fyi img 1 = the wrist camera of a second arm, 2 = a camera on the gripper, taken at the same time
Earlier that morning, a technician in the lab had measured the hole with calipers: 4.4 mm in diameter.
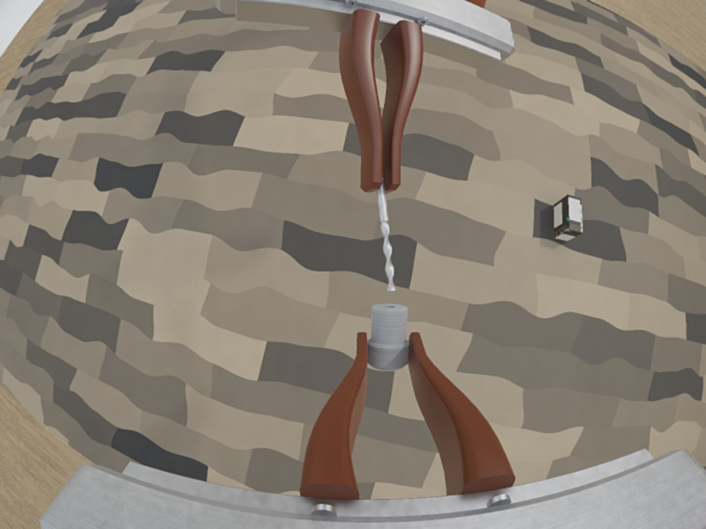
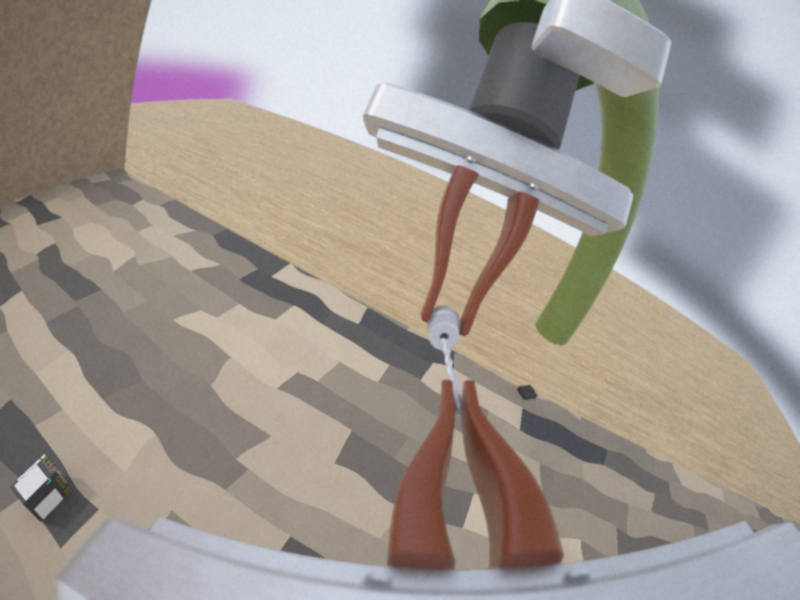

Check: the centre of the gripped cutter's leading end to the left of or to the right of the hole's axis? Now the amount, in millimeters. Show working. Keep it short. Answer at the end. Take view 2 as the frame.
Leading end at (444, 340), hole at (444, 337)
Gap along the axis ≈ 6.5 mm
Pushed straight in, it lands at (444, 334)
Its miss has a component of 0.2 px to the right
Scale that way ≈ 2.17 px/mm
Offset = 0.2 / 2.17 = 0.1 mm
=> 0.1 mm right

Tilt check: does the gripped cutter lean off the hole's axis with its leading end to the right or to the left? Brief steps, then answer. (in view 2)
Leading end at (444, 340)
30 mm back along its center line: (452, 380)
If it were straight, that would be at (446, 370)
The difference has a component of 5.4 px to the right
At about 2.68 px/mm, that's 5.4 / 2.68 = 2.0 mm
Its rear end leans asin(2.0 / 30) = 4° that way, so its leading end points to the left
=> Left

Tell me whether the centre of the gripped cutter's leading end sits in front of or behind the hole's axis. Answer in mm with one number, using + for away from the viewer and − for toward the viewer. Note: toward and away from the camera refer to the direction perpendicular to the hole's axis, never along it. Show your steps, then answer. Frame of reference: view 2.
View 2: leading end at (444, 340), hole at (444, 337)
View 1: leading end at (391, 290), hole at (389, 306)
Let g be the gap along the axis, d the offset away from view 2's camera, and s the offset to the right in view 2
s ≈ 0.1 mm
In view 2 it looks 1.4 mm out along the axis: 0.37 g + 0.93 d = 1.4
In view 1 it looks 6.2 mm out along the axis: 0.98 g + 0.15 d - 0.09 s = 6.2
Solving: g = 6.5 mm, d = -1.1 mm
=> -1.1

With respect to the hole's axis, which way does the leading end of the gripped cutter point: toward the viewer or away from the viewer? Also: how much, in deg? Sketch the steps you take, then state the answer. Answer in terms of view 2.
If it were straight, the gripped cutter would be seen about 22° from end-on
It's seen about 31° from end-on
Its rear end leans 31 - 22 = 9° away from the viewer, so its leading end points toward the viewer
=> 9 degrees toward
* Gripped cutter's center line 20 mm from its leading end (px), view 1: (386, 239)
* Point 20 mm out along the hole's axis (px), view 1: (391, 255)
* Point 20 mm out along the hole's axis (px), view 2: (445, 355)
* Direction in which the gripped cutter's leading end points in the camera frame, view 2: [0.00, -0.41, 0.91]
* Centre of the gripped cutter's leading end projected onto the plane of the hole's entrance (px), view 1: (391, 307)
